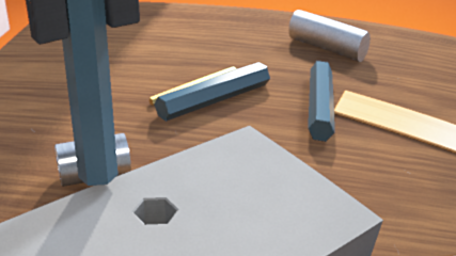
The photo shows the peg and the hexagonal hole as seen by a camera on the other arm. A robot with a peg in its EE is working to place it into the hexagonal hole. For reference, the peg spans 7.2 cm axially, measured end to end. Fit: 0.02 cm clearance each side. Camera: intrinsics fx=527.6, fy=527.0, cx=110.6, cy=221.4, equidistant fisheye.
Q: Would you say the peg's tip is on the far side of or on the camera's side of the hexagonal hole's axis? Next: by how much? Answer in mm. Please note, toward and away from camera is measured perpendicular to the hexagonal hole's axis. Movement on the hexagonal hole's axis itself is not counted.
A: 16.5 mm to the far side

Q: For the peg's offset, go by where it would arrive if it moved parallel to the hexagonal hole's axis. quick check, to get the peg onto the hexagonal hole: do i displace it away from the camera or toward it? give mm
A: toward the camera, 16.5 mm

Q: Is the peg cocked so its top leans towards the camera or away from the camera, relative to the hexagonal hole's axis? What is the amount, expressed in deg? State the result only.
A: 5.9° away

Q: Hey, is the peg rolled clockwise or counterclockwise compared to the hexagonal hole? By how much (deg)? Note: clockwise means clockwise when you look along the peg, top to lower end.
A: 1.5° counterclockwise

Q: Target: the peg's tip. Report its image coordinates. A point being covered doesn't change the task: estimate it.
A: (98, 176)

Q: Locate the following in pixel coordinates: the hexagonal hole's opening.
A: (155, 210)

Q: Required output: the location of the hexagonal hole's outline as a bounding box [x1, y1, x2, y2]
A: [134, 198, 176, 223]

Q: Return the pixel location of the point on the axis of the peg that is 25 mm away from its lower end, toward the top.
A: (91, 109)

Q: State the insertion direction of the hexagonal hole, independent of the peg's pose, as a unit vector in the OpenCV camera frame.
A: [0.07, 0.75, 0.66]

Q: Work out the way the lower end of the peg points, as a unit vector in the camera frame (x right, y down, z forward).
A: [0.07, 0.81, 0.58]

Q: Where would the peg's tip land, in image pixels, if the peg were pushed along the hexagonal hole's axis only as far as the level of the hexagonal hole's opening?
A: (99, 183)
